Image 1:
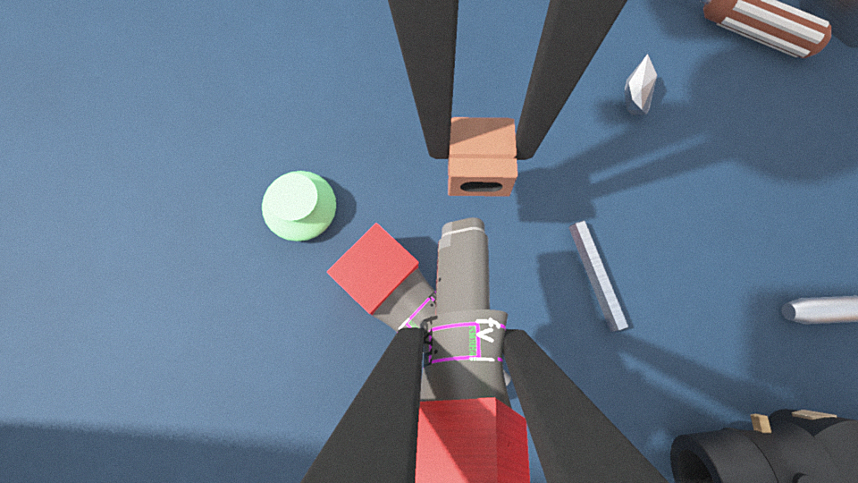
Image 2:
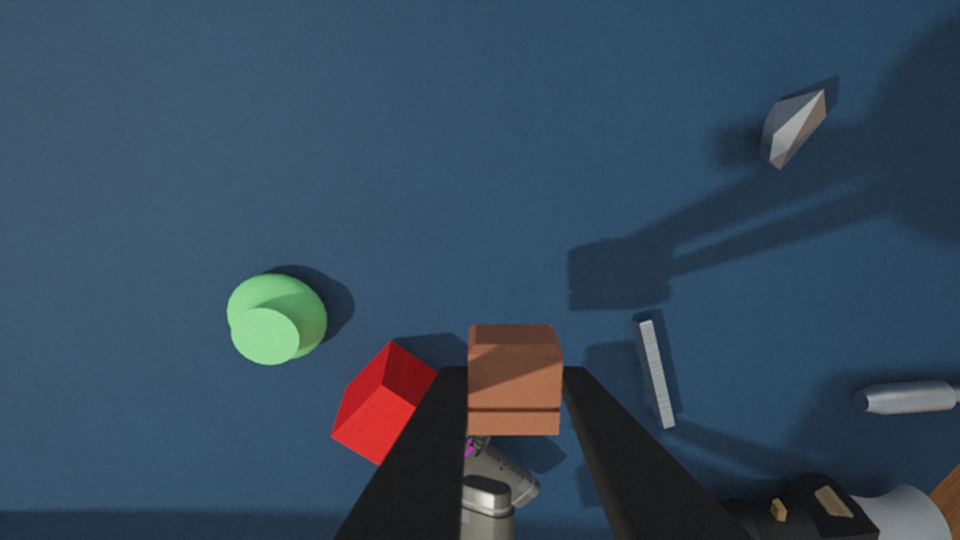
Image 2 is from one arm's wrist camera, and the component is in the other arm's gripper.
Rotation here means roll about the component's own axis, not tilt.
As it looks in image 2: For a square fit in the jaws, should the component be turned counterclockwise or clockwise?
counterclockwise
